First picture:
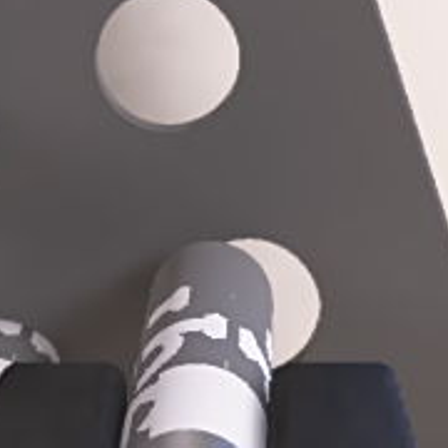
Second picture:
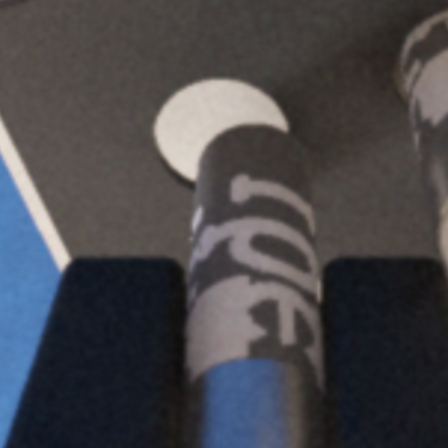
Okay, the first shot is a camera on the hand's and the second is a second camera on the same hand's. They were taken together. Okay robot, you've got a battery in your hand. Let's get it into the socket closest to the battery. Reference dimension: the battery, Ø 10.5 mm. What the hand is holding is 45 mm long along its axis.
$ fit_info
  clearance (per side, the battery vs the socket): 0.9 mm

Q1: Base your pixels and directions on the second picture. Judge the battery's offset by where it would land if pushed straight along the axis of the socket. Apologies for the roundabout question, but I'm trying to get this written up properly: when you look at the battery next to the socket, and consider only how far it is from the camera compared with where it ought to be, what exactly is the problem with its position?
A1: It's too far from the camera
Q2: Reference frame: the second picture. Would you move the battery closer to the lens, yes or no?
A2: Yes
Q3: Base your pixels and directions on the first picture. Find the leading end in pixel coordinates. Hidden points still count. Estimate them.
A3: [211, 301]
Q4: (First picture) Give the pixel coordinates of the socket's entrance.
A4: [248, 311]
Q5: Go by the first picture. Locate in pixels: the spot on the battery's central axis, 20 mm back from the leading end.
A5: [198, 413]
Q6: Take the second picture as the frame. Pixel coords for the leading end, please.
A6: [254, 170]
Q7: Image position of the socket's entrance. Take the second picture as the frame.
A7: [221, 140]
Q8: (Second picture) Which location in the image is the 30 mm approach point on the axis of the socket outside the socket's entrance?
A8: [212, 346]
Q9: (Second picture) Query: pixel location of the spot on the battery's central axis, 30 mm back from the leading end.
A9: [253, 385]
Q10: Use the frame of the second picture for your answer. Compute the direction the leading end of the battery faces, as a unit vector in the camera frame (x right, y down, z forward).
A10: [0.00, -0.61, 0.79]
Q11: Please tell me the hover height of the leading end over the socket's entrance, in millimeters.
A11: 2.3 mm
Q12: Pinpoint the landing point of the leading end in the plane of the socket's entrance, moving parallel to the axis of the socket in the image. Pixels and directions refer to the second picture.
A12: [254, 157]
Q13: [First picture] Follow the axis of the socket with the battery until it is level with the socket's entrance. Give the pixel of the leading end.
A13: [212, 289]
